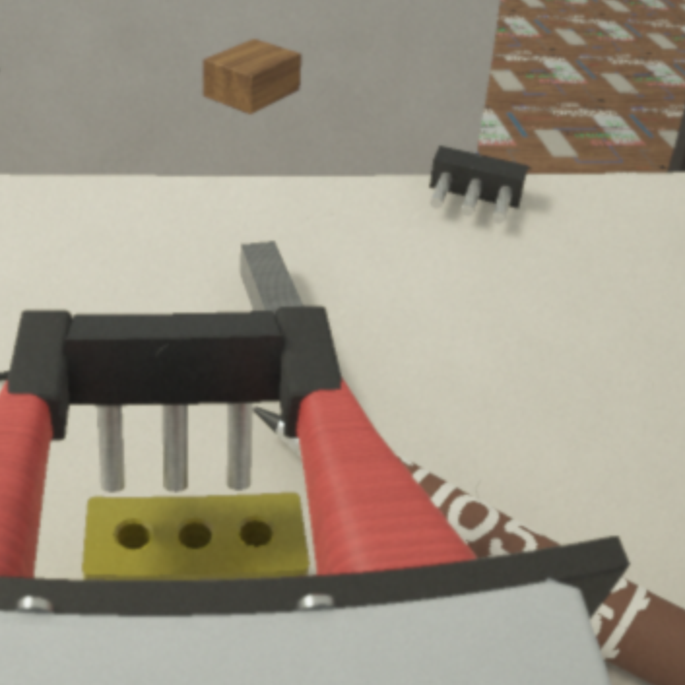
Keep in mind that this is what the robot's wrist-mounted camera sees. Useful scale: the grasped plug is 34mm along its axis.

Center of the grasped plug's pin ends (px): [175, 486]
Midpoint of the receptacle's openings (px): [195, 533]
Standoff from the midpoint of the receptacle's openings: 10 mm
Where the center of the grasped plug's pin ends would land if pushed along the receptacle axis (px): [176, 515]

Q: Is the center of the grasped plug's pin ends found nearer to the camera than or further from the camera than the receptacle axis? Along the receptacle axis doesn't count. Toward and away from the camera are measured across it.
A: Further

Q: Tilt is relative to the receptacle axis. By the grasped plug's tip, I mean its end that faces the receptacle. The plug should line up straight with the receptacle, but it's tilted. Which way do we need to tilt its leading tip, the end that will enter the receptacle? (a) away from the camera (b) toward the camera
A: a

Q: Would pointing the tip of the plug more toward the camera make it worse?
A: Yes
